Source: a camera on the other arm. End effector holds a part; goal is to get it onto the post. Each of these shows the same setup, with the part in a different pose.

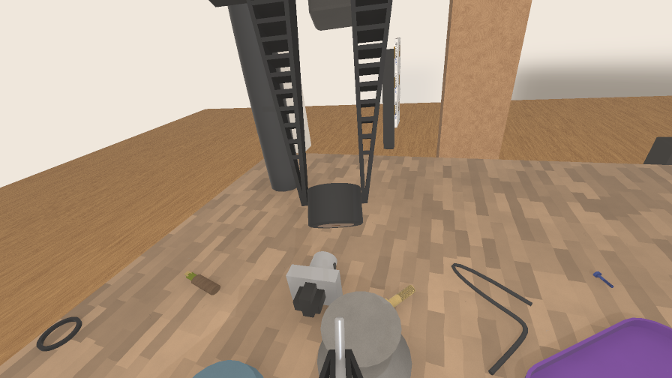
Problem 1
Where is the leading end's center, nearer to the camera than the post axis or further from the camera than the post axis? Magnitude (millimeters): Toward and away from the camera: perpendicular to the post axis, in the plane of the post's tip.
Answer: further, 4 mm

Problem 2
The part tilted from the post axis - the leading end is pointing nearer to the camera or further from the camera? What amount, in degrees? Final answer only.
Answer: 0 degrees

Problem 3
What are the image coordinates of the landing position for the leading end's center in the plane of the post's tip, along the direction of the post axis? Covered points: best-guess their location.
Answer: (338, 315)

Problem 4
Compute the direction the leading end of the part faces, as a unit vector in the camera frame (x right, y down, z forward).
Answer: [0.05, 0.97, -0.23]

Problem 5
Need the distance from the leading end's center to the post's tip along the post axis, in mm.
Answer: 46 mm

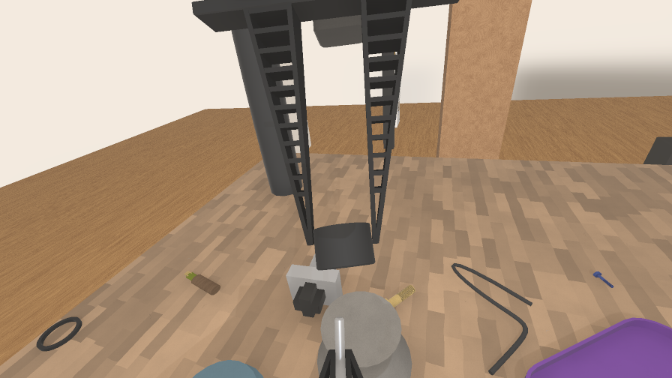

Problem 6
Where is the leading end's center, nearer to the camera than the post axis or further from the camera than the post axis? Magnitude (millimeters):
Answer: nearer, 1 mm

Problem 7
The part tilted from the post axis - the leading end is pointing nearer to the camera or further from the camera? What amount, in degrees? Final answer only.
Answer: nearer, 2 degrees

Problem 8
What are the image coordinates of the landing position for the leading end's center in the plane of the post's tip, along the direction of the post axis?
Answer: (347, 318)

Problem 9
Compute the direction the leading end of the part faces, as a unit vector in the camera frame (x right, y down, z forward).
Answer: [0.11, 0.96, -0.26]

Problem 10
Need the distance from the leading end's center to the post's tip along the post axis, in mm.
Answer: 24 mm

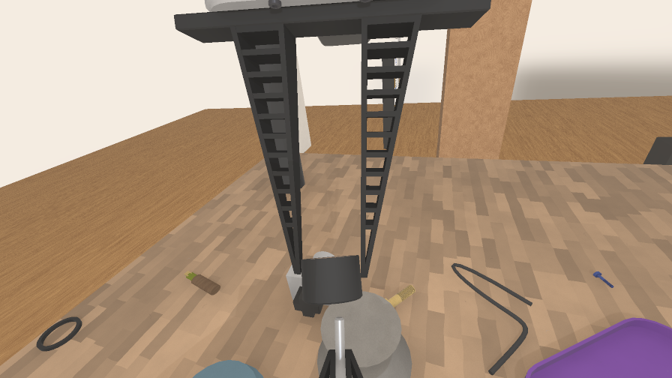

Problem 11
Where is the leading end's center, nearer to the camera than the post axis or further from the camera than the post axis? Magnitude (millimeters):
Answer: 0 mm

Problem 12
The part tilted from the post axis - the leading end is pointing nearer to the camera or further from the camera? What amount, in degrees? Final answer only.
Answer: 0 degrees

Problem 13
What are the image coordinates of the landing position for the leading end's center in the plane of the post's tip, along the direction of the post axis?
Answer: (333, 317)

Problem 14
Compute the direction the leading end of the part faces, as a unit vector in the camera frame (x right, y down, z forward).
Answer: [0.07, 0.97, -0.22]

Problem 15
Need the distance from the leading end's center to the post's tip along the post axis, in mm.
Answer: 9 mm

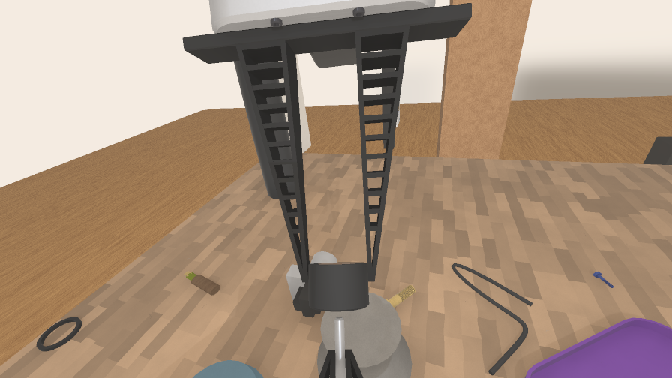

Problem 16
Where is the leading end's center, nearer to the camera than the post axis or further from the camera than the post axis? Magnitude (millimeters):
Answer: 0 mm

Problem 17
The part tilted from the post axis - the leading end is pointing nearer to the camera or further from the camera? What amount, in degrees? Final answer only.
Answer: 0 degrees

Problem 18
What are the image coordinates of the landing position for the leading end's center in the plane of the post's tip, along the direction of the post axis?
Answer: (339, 317)

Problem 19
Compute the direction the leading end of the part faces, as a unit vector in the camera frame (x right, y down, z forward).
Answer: [0.02, 0.97, -0.22]

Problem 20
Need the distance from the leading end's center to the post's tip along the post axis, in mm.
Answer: 6 mm
